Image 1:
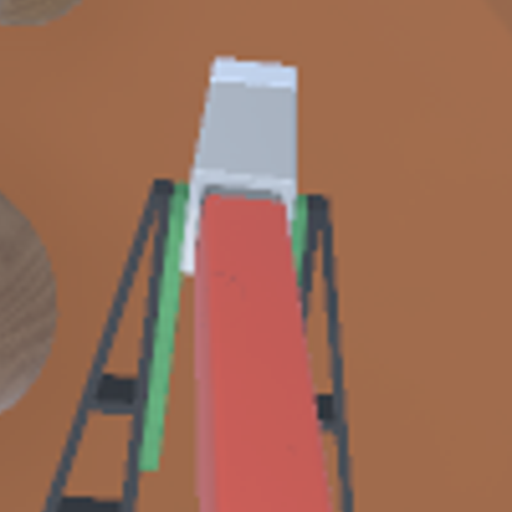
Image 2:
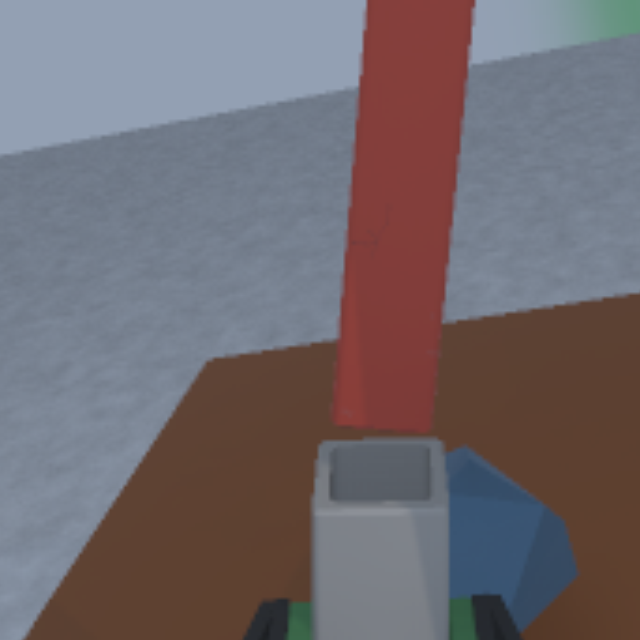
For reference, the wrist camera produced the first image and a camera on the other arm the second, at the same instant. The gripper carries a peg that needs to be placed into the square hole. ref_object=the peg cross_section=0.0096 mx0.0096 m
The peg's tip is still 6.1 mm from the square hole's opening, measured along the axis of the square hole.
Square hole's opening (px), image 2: x=381, y=471
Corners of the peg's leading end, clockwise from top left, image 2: x=342, y=374, x=425, y=381, x=426, y=434, x=335, y=426
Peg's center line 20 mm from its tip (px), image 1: x=247, y=328
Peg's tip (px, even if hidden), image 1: x=239, y=235

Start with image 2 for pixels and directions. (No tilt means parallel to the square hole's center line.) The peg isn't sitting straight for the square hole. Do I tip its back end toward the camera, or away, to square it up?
Away

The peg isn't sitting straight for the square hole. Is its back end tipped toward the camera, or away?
Toward
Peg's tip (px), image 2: x=382, y=403

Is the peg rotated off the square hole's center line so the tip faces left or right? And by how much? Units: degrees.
5° left

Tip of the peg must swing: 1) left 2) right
2

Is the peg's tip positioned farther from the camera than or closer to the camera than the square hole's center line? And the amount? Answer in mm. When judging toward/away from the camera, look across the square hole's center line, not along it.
1.5 mm farther
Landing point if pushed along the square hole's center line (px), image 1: x=241, y=216
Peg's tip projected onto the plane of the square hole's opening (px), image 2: x=382, y=463
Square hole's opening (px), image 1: x=238, y=228
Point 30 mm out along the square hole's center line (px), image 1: x=227, y=338
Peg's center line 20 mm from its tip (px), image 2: x=400, y=210
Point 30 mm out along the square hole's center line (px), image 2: x=379, y=165
